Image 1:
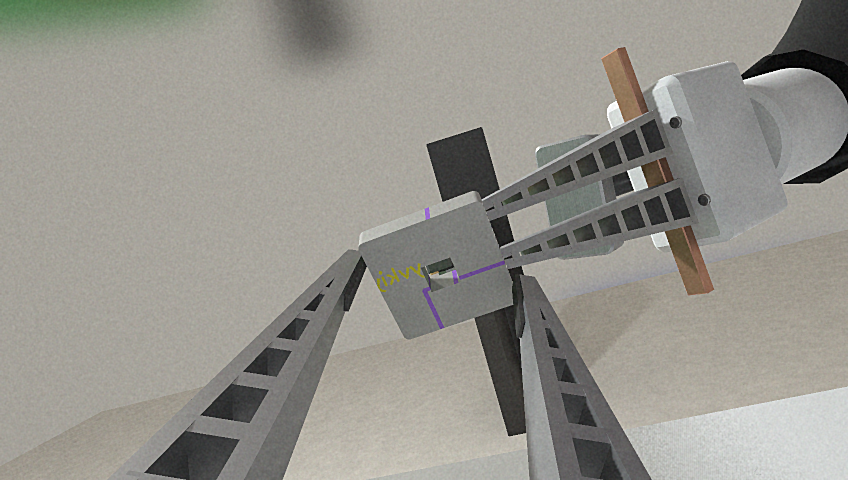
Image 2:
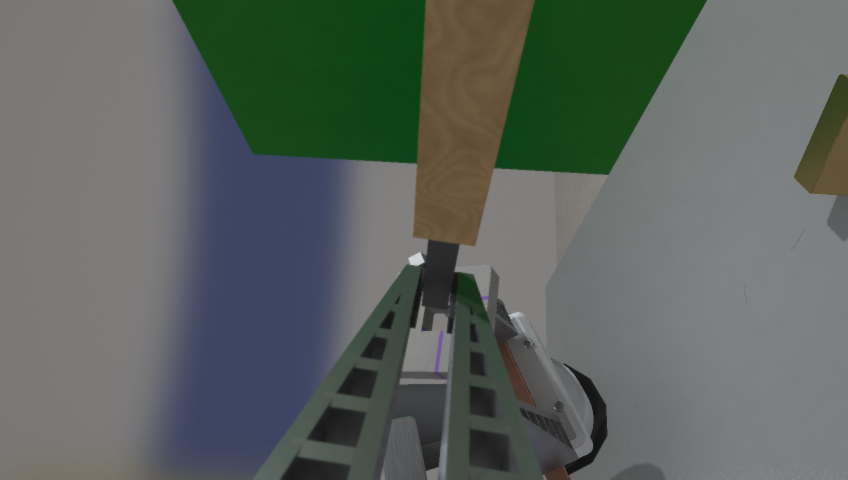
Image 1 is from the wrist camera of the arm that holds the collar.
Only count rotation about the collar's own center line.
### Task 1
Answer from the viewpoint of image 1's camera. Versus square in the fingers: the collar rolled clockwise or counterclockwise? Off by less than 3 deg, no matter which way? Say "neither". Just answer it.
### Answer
counterclockwise
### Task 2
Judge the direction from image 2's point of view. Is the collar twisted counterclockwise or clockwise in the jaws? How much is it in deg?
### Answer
clockwise, 28 deg
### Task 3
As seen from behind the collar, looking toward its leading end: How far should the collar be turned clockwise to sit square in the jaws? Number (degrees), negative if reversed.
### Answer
28
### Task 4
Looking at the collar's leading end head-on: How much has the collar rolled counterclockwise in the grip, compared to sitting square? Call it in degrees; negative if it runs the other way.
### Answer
-28
